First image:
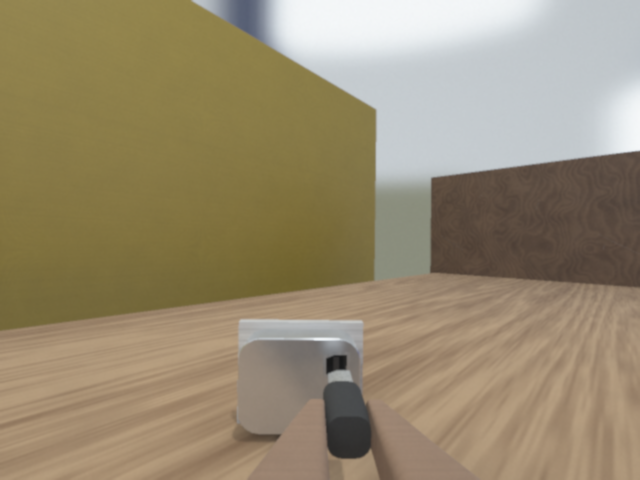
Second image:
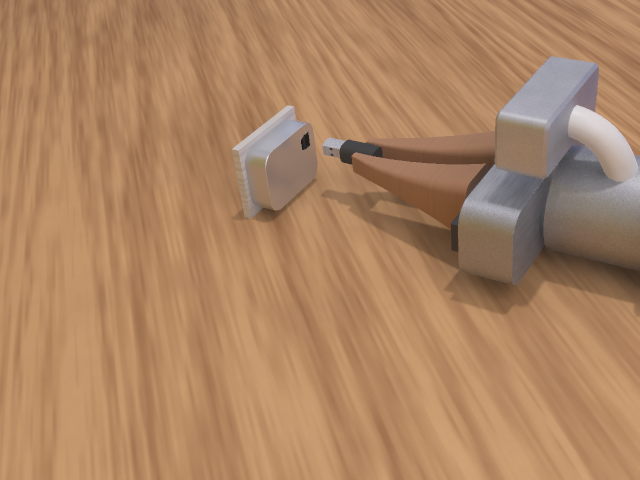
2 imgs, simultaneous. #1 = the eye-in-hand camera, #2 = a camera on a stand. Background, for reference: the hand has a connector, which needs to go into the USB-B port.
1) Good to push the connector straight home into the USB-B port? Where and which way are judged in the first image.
Yes. It's lined up and straight, so slide it straight in.

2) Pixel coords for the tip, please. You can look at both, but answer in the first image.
[338, 381]

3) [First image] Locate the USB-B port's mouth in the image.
[336, 366]

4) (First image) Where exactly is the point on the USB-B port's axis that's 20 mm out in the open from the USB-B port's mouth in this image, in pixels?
[340, 389]

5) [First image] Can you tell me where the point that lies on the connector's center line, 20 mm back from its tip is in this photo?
[344, 412]

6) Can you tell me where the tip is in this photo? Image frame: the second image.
[326, 146]

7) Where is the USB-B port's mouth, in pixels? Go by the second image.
[305, 141]

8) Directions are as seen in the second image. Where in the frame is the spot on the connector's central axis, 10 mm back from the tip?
[341, 150]

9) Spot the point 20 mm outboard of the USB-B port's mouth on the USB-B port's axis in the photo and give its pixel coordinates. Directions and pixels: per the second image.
[336, 148]

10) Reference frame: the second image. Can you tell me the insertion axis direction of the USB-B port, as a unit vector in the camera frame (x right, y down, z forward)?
[-0.84, -0.23, 0.49]

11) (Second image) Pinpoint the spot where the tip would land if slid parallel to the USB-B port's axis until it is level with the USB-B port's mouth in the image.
[305, 142]

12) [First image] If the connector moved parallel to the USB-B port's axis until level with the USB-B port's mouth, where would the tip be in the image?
[335, 366]
